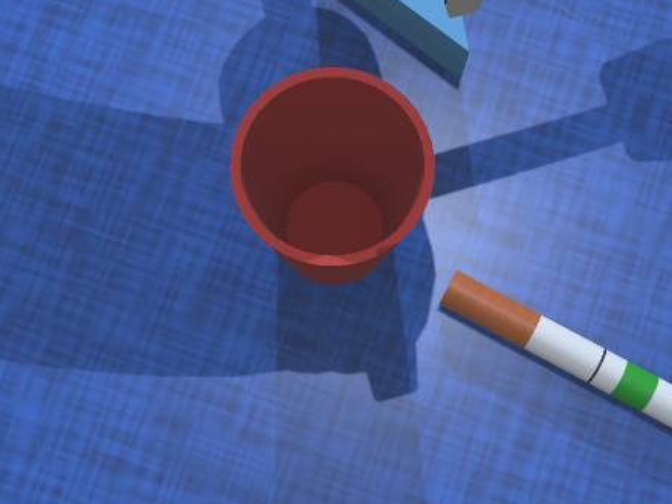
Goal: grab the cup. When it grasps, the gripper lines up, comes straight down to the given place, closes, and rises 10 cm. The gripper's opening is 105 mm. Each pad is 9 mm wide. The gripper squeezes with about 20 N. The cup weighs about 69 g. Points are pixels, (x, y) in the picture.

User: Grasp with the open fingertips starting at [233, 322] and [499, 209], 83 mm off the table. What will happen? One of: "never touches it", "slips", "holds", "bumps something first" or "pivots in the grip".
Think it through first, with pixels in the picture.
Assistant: Way in: clear.
The fingers overlap it by 31 mm from their tips.
They meet a corner or a slope.
That's too steep for friction to hold.
Answer: slips
